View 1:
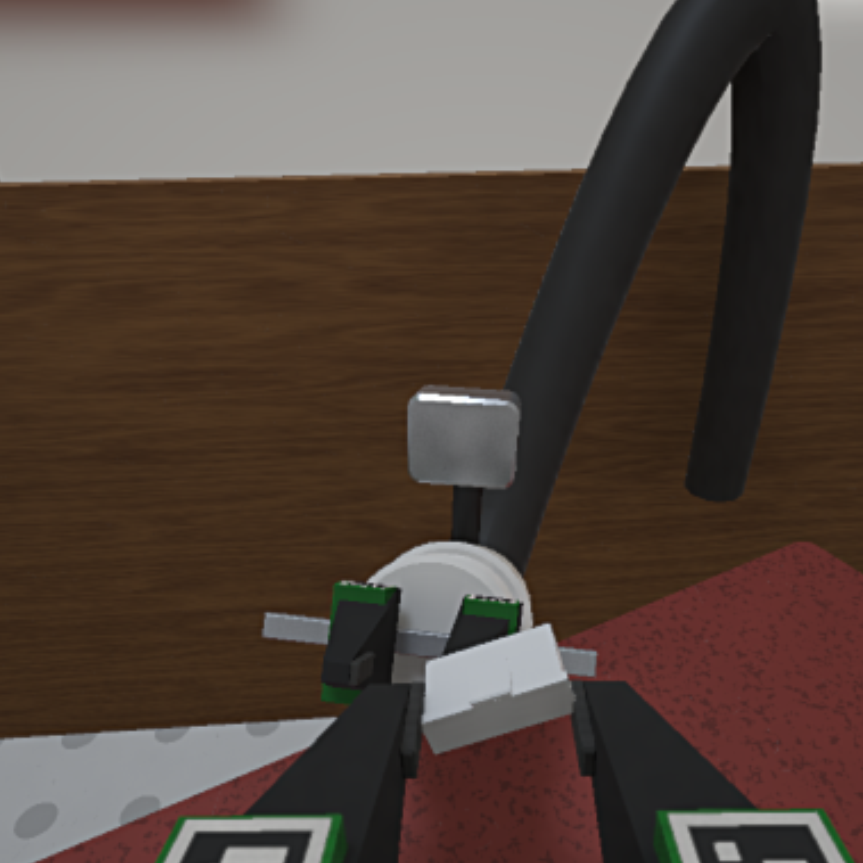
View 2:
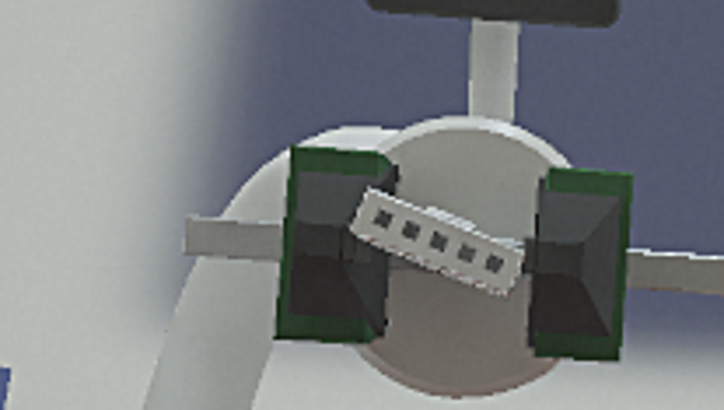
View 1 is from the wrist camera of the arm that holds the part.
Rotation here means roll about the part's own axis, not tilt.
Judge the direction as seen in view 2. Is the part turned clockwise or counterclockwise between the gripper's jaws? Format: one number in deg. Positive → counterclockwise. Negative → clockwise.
-17.8
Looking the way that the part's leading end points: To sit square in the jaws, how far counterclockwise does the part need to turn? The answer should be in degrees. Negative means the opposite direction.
-17.8
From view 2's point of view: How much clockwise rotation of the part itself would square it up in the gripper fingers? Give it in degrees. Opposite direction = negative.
-17.8
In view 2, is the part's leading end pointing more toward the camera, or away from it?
Toward
